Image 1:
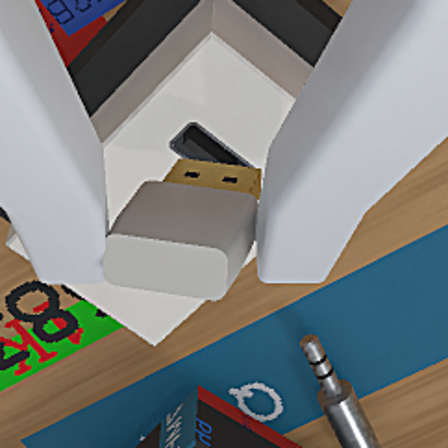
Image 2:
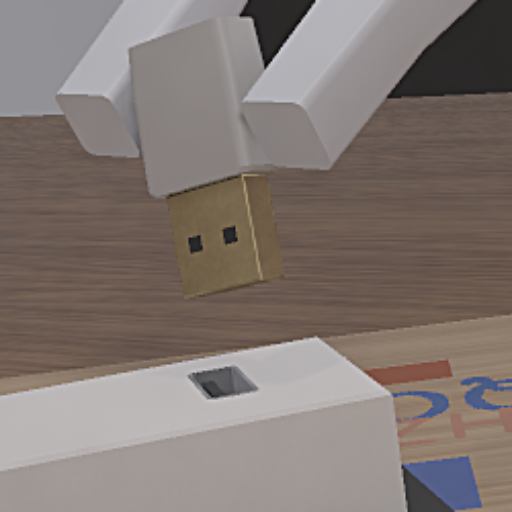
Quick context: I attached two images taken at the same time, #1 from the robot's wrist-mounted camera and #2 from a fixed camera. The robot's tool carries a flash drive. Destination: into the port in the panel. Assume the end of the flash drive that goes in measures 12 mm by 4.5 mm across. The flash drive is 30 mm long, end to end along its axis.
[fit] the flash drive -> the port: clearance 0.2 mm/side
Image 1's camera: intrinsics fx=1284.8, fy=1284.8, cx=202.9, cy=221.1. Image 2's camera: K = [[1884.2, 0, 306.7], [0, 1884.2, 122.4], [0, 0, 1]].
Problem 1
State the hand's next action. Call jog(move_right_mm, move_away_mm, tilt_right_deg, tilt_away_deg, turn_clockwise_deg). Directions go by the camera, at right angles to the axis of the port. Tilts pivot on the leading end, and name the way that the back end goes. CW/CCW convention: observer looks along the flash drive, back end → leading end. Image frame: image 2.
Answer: jog(-2.8, -1.8, 2, -15, 39)
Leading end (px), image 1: (219, 177)
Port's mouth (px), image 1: (214, 158)
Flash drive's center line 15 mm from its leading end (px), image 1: (193, 219)
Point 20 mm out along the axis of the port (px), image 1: (209, 236)
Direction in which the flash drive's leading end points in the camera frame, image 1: [0.23, -0.39, 0.89]
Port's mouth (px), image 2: (222, 382)
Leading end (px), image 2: (234, 288)
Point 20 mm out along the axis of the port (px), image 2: (198, 208)
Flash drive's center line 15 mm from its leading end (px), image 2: (211, 159)
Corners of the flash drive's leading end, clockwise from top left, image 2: (182, 299), (261, 279), (286, 277), (208, 296)
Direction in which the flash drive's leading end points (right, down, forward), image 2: [0.18, 0.97, -0.15]
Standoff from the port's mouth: 10.1 mm
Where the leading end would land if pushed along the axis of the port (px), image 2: (246, 375)
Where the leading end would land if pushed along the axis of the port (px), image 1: (221, 140)
